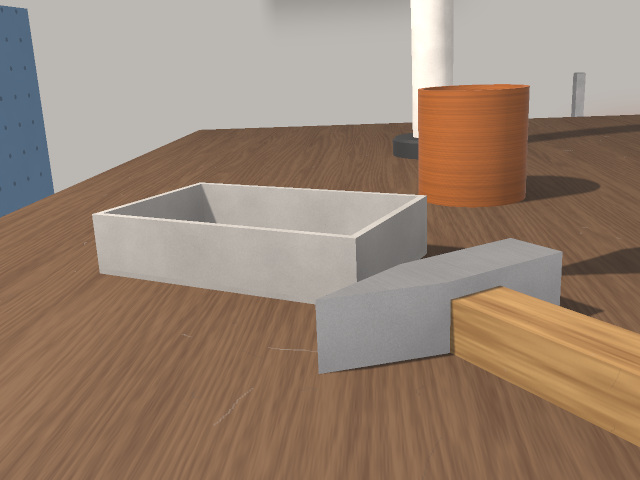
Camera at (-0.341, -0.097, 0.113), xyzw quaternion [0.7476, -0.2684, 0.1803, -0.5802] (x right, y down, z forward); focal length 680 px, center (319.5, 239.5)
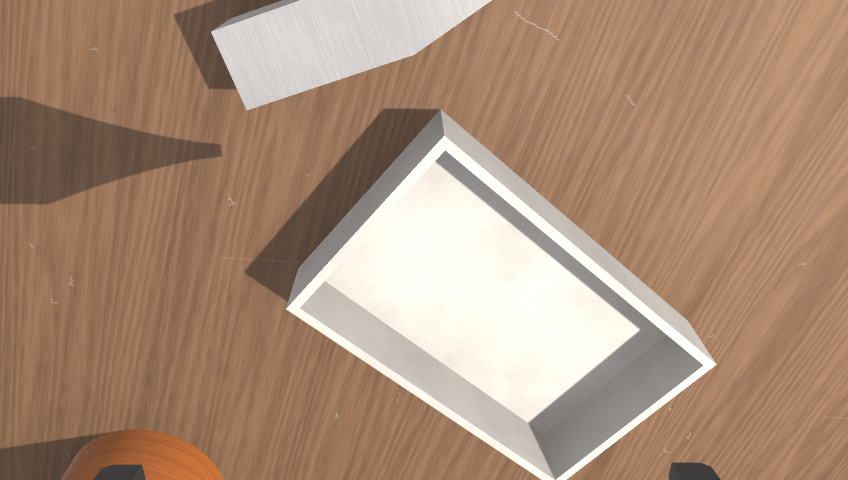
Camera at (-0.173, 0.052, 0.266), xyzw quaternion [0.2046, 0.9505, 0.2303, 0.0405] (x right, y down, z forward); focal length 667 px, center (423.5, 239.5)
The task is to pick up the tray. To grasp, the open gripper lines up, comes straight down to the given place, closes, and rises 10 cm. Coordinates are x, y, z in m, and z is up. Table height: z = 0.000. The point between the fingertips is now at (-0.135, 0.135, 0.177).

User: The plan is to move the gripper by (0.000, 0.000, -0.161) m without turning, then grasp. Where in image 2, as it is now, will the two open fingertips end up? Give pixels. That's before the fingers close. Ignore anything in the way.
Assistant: (290, 160) and (530, 161)

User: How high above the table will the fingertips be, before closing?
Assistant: 0.017 m

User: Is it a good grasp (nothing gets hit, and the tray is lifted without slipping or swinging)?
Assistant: No
